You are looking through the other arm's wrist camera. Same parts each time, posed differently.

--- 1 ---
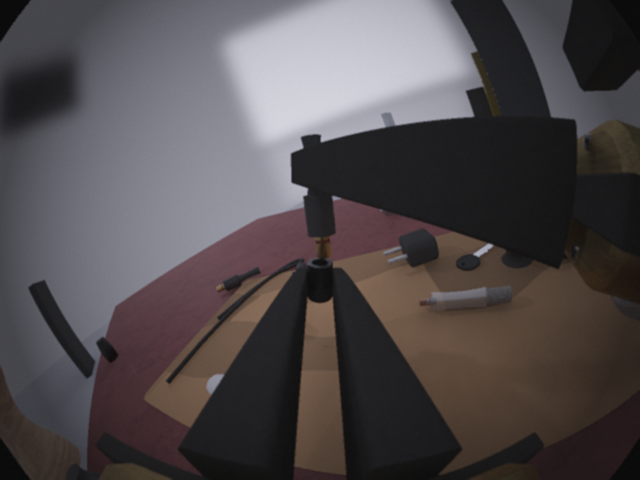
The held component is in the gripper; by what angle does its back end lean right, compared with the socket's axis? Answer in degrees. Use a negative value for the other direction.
-6

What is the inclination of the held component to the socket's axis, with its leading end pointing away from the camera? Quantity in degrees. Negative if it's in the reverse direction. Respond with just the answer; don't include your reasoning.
-4

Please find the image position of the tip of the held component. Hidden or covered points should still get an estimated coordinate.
(324, 256)

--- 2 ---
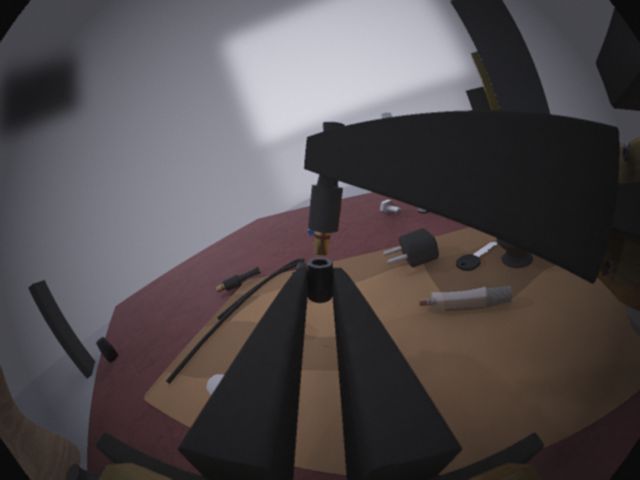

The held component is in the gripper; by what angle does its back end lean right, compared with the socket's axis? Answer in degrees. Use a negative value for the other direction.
+5

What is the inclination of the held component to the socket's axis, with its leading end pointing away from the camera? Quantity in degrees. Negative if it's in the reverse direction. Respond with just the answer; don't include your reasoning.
-1

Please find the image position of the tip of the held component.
(320, 252)

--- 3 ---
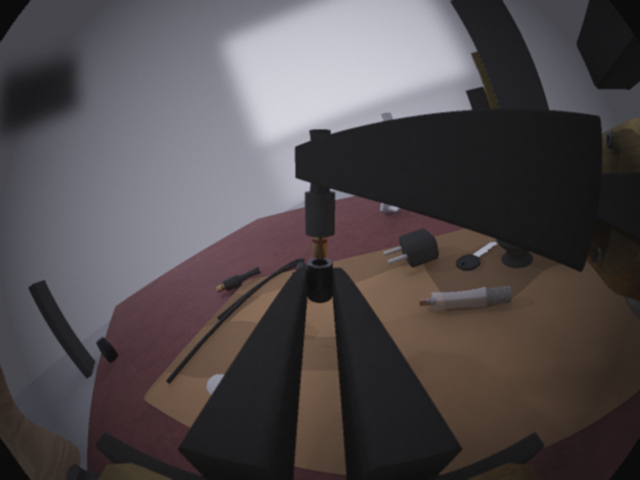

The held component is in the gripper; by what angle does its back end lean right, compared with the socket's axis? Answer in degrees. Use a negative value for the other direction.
0

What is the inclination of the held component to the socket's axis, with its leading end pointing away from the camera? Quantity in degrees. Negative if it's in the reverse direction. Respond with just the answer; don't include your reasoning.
0

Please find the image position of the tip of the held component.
(319, 256)

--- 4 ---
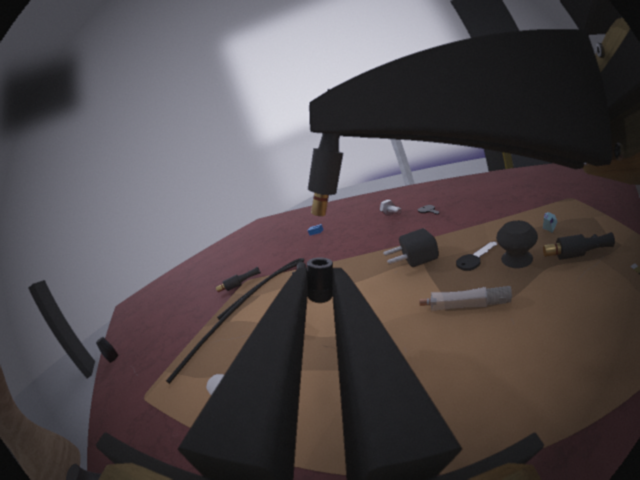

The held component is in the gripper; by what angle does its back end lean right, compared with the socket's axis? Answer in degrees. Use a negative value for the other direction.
+9

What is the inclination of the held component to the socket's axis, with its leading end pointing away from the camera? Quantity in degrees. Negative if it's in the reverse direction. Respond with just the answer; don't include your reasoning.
+8

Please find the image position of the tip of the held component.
(318, 213)

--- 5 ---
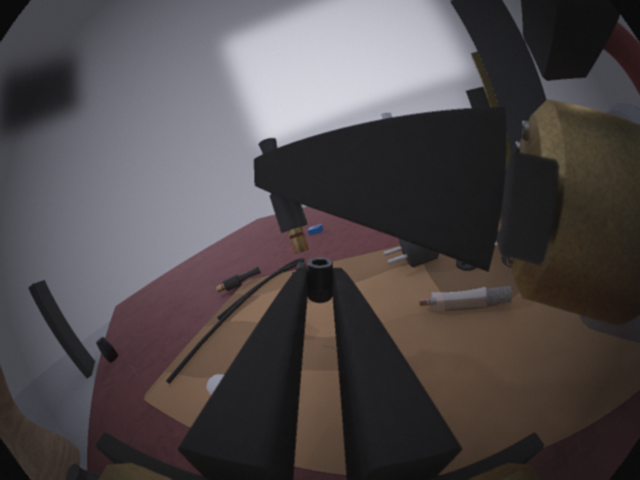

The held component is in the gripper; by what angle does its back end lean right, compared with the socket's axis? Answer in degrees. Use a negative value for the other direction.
-17

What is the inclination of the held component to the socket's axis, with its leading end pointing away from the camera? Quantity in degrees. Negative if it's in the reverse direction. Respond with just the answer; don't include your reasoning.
-15

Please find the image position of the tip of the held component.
(302, 251)

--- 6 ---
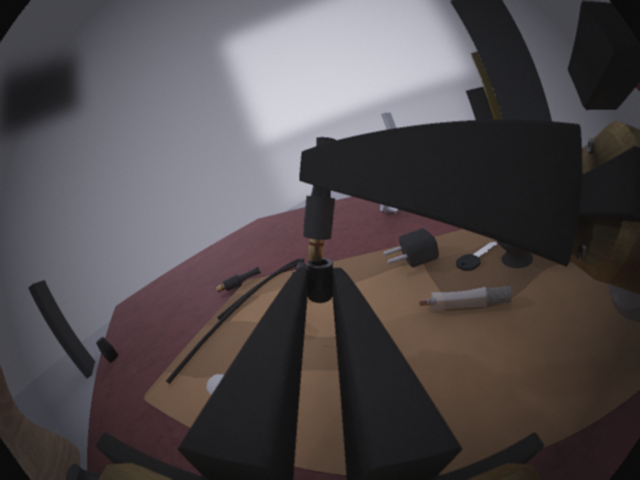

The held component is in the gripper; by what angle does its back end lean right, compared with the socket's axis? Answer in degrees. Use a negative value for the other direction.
+5

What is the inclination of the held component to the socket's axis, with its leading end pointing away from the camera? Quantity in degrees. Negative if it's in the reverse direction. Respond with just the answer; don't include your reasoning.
-5

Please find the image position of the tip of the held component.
(315, 259)

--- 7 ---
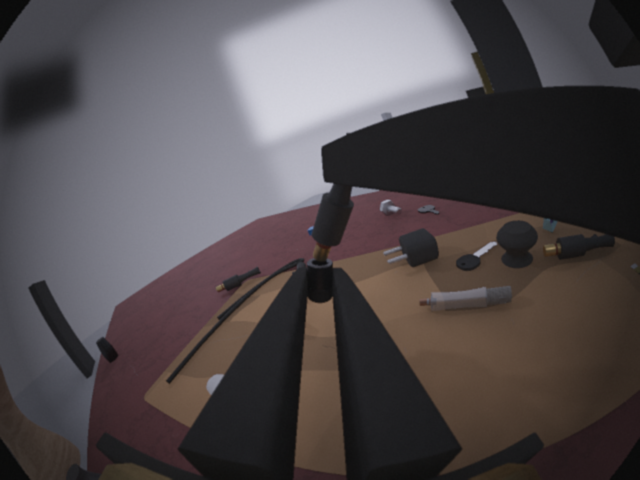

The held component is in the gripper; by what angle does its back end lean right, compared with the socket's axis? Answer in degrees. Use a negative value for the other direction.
+14

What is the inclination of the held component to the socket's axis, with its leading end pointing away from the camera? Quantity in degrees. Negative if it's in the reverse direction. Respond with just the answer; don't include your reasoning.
+15

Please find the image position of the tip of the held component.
(319, 256)

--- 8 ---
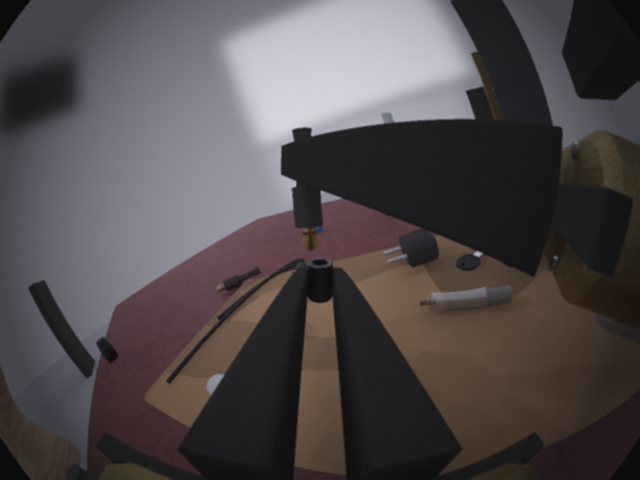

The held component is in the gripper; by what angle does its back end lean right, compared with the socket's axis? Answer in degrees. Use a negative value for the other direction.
-4

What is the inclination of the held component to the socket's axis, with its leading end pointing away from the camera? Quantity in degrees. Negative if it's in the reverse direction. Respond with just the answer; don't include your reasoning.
-4

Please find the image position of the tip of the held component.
(310, 248)
